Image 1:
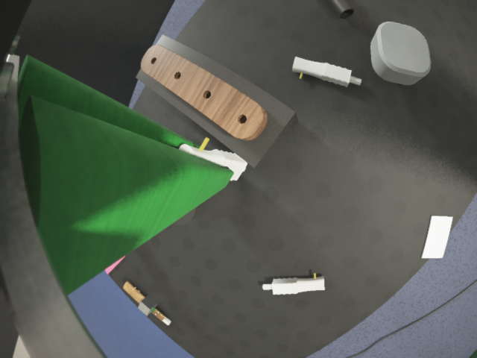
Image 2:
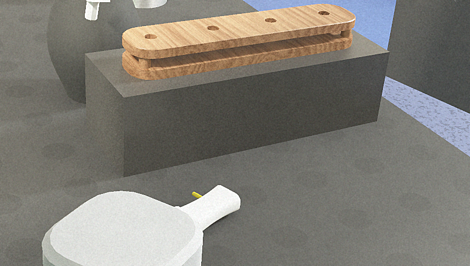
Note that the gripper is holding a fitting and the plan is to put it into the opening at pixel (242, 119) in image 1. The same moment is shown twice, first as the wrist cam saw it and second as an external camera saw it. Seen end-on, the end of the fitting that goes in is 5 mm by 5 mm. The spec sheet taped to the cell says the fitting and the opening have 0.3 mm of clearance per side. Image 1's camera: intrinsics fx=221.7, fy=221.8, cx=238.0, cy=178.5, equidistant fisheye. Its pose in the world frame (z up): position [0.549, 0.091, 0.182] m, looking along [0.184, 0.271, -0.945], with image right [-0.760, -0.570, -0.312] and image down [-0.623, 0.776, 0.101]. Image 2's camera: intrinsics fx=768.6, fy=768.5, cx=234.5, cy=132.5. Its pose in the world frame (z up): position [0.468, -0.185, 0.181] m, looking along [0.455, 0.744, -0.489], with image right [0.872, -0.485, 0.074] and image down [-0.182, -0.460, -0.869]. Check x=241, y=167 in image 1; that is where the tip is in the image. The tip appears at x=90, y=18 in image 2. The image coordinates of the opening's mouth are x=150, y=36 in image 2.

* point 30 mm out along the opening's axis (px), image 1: x=223, y=109
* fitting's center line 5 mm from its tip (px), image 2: x=92, y=7
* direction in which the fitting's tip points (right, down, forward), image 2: [-0.21, 0.89, 0.41]
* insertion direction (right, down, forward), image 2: [-0.07, 0.87, 0.49]
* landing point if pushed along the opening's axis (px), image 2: x=90, y=21
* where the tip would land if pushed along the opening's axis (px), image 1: x=242, y=167
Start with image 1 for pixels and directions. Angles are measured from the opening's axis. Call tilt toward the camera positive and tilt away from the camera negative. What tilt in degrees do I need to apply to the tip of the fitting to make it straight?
-8°
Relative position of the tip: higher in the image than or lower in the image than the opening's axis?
lower
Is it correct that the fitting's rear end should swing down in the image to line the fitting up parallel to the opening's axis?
yes
